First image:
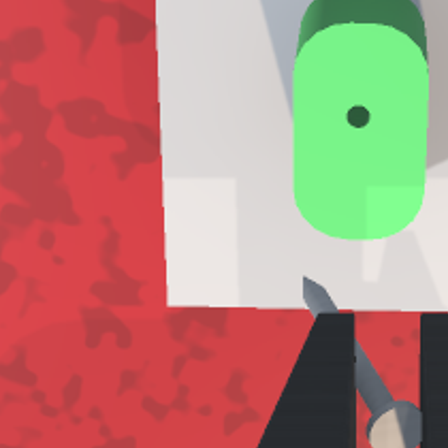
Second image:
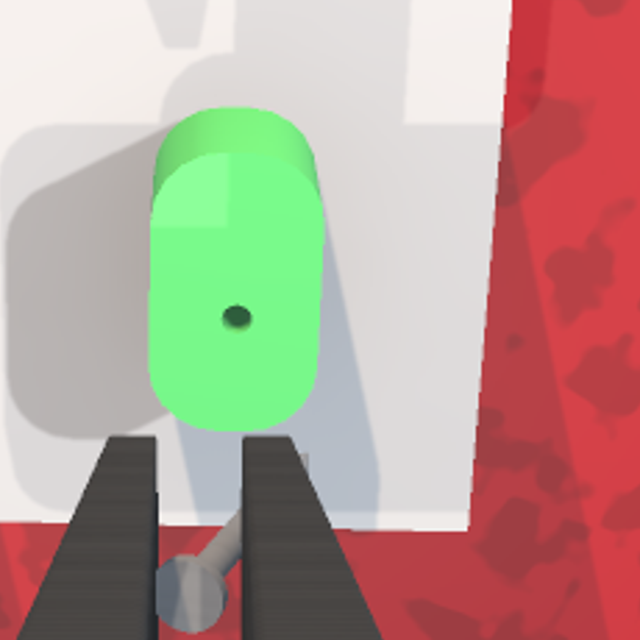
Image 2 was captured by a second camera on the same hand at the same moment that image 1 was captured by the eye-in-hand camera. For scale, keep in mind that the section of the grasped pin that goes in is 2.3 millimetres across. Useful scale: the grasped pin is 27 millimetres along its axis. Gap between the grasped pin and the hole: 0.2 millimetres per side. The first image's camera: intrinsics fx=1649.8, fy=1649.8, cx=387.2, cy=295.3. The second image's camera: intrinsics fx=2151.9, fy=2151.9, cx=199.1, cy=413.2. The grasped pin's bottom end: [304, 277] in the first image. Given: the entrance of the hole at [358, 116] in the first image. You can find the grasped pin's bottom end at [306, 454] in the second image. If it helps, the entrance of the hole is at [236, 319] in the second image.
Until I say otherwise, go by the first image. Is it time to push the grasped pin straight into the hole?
No. Swing the grasped pin's back end 20° left and 2° to the near side, pivoting on its tip. Shift the grasped pin 4.4 mm right and 3.2 mm to the near side. Then slide it straight in.
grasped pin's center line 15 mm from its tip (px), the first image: [353, 358]
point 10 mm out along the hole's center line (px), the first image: [356, 150]
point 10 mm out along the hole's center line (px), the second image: [238, 361]
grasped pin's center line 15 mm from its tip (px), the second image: [243, 528]
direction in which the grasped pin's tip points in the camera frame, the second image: [0.33, -0.32, 0.89]
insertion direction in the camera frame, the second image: [0.00, -0.40, 0.92]
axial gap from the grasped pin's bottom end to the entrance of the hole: 35.3 mm
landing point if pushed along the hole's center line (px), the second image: [288, 289]
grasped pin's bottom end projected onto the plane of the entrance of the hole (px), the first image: [318, 139]
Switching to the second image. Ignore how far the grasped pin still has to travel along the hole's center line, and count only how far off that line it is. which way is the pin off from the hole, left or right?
right
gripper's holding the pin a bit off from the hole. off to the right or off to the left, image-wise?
to the right
